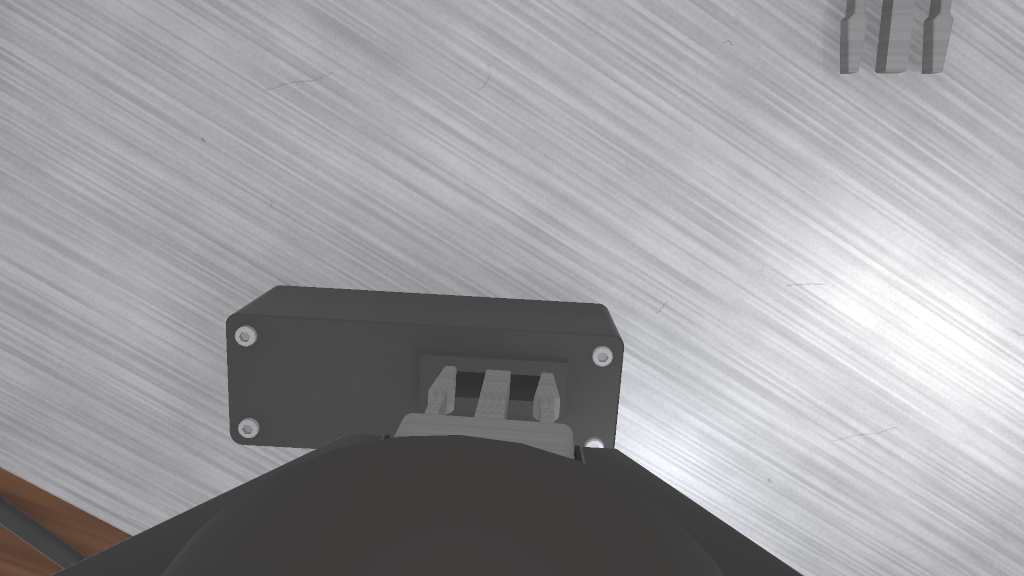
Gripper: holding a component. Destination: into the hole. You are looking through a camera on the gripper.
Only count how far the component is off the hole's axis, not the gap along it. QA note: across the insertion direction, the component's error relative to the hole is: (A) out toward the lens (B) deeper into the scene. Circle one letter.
A
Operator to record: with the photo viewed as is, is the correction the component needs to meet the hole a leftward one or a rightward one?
Leftward
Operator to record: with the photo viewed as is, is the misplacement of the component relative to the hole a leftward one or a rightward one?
Rightward
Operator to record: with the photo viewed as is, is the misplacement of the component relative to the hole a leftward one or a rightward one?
Rightward
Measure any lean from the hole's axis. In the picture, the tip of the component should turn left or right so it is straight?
left
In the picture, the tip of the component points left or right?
right
